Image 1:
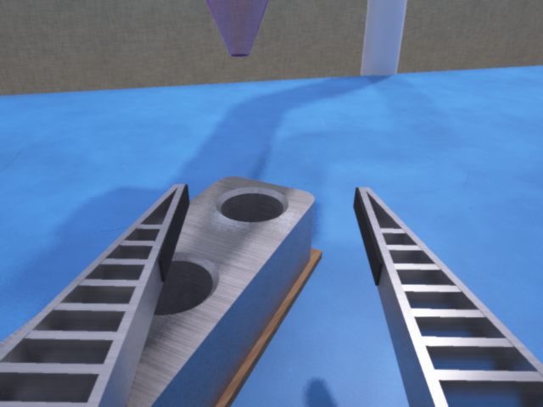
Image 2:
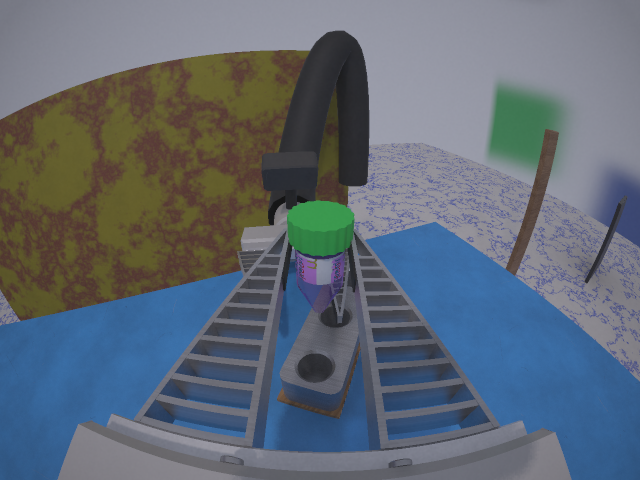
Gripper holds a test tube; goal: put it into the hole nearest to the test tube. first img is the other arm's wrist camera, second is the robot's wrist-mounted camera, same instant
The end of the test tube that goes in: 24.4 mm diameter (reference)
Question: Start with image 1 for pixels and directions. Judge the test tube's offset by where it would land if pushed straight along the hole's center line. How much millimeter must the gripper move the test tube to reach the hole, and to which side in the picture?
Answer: 3.8 mm to the right

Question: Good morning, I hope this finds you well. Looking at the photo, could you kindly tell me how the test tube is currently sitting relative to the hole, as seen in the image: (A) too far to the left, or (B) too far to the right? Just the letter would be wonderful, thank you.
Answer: A

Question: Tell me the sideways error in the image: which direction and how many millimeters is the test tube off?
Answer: Left, 3.8 mm
